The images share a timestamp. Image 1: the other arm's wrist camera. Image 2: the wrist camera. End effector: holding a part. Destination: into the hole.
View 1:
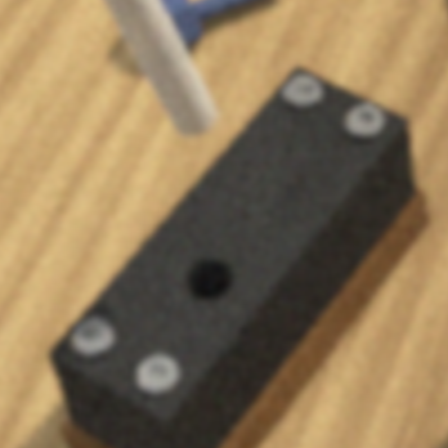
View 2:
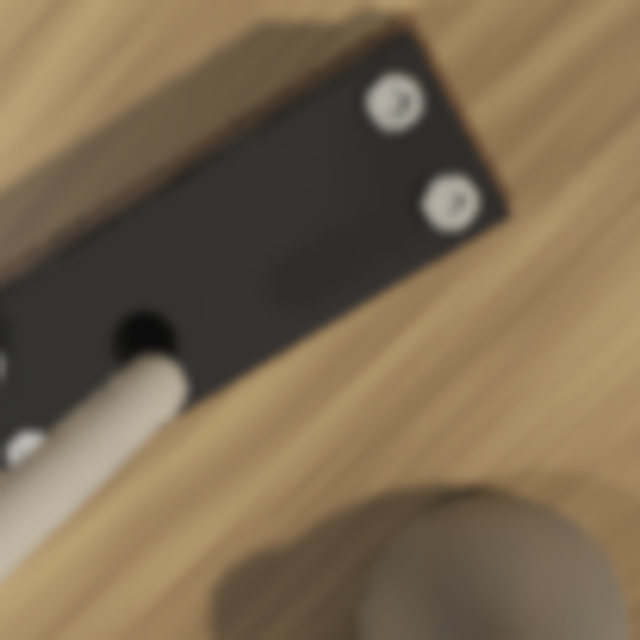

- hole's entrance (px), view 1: [209, 279]
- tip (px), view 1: [194, 117]
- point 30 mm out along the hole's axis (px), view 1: [183, 167]
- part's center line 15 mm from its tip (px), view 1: [165, 63]
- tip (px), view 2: [153, 388]
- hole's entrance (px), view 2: [144, 344]
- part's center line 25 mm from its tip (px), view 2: [92, 443]
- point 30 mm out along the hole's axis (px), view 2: [125, 388]
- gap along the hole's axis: 38.3 mm
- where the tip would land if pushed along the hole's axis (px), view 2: [174, 331]
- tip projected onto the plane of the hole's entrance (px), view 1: [226, 263]

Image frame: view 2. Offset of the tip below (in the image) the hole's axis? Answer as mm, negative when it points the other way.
-1.6

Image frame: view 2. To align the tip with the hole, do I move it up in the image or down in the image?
down

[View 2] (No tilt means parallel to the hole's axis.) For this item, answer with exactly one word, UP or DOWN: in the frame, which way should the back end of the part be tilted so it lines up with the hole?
UP

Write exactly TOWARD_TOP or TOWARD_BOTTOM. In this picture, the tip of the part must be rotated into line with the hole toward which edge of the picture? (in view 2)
TOWARD_BOTTOM

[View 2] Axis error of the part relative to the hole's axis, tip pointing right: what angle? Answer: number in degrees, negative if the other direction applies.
10

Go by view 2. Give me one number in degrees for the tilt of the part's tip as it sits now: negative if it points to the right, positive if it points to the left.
-10°

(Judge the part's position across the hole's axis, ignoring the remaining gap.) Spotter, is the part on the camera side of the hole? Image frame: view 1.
No

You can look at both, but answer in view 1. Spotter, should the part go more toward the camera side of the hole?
Yes

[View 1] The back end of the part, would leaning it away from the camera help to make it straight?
Yes

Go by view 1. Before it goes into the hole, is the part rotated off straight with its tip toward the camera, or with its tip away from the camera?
It's rotated with its tip away from the camera.
